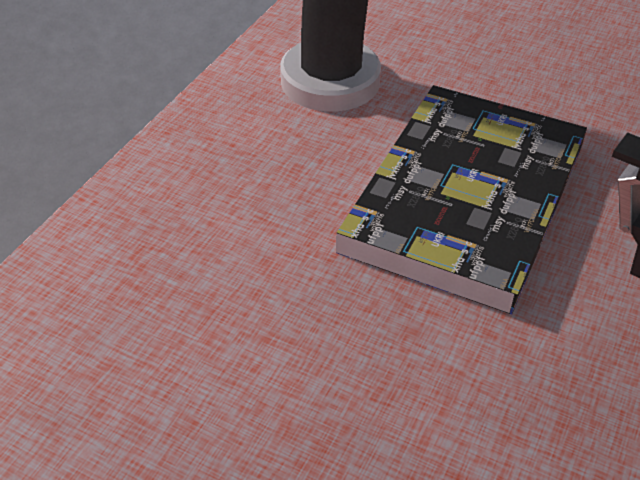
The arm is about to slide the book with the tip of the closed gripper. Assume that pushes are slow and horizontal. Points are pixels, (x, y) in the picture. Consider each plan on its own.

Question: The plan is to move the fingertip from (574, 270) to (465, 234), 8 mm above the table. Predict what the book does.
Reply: It slides, and turns clockwise by about 25° (seen from above).

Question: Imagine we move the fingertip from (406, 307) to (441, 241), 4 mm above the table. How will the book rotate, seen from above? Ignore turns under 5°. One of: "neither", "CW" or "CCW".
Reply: neither

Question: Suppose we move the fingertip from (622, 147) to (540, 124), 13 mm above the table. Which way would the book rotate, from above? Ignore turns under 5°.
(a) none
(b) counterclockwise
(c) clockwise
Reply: b

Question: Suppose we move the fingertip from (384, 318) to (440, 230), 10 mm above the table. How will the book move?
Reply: It slides along with almost no turn.

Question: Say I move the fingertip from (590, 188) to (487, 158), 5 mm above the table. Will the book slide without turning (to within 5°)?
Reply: No

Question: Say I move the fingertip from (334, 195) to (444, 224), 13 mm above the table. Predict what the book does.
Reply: It slides, and turns counterclockwise by about 25° (seen from above).

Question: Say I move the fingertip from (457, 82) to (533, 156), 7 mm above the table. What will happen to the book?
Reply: It slides, and turns clockwise by about 20° (seen from above).

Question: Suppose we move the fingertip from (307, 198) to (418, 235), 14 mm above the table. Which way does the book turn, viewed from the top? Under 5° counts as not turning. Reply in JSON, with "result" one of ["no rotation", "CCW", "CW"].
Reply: {"result": "CCW"}
